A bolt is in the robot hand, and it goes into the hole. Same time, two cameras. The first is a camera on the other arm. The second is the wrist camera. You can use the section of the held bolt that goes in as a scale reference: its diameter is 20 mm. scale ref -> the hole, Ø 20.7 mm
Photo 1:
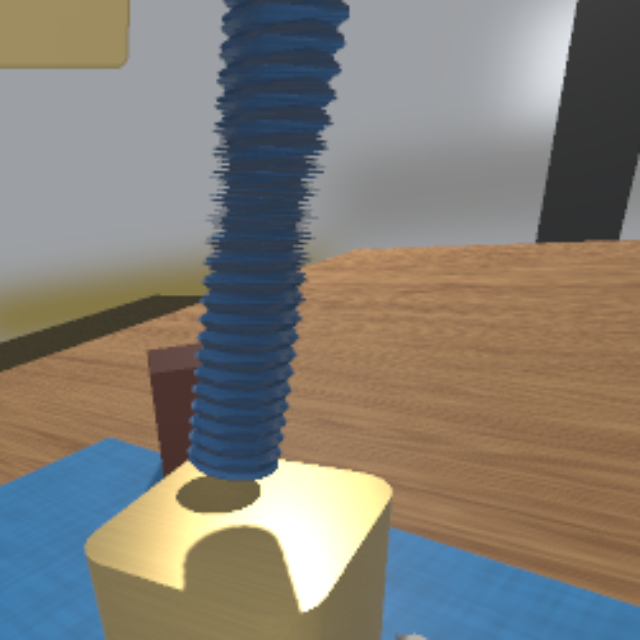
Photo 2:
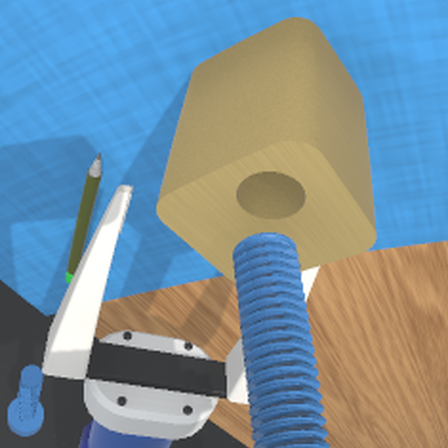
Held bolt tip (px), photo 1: (232, 462)
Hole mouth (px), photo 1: (218, 492)
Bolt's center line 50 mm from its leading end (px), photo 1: (263, 200)
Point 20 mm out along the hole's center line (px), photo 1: (211, 414)
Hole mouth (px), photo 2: (270, 196)
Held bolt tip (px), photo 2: (264, 250)
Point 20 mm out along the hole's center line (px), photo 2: (267, 247)
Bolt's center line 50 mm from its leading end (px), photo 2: (285, 406)
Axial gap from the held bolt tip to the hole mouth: 12.4 mm
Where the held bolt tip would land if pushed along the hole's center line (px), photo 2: (266, 220)
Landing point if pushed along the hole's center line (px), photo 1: (236, 512)
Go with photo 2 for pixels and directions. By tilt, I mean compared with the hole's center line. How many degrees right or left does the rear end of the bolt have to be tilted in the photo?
10° left.
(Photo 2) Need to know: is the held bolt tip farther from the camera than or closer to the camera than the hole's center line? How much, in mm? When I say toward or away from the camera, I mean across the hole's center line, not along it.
Farther, 11.0 mm
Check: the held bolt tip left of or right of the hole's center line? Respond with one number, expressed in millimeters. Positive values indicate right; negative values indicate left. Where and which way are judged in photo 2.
-0.7
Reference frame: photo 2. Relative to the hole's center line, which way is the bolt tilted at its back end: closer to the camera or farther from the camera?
Farther
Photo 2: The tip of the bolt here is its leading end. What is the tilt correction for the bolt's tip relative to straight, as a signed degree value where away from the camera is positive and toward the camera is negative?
+3°
